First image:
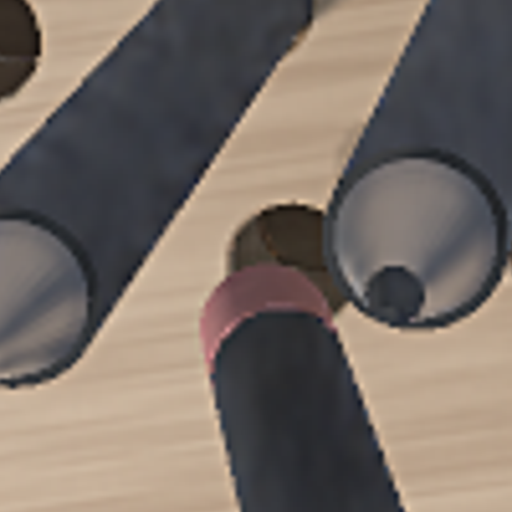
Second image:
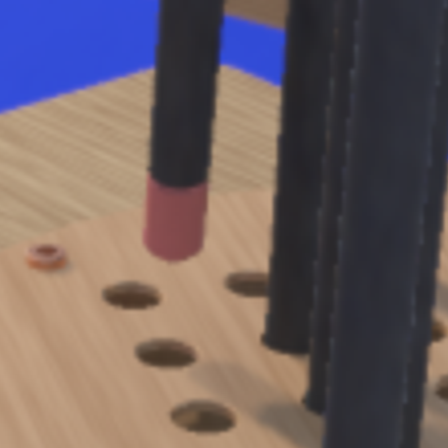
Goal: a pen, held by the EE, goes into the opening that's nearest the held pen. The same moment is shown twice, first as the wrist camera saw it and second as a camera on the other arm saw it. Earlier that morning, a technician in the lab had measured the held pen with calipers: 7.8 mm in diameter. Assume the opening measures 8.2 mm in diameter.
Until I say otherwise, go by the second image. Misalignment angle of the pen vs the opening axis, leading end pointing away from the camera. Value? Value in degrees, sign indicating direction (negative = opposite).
11
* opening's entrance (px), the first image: (293, 268)
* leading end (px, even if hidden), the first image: (264, 324)
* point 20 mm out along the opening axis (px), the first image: (254, 347)
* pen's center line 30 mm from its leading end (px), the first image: (307, 465)
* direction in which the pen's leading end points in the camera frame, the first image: [-0.10, -0.26, 0.96]
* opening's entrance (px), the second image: (167, 352)
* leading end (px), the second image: (172, 248)
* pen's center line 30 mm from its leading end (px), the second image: (188, 45)
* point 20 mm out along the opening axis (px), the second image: (173, 212)
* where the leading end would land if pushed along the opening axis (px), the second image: (168, 352)
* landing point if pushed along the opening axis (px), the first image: (293, 266)
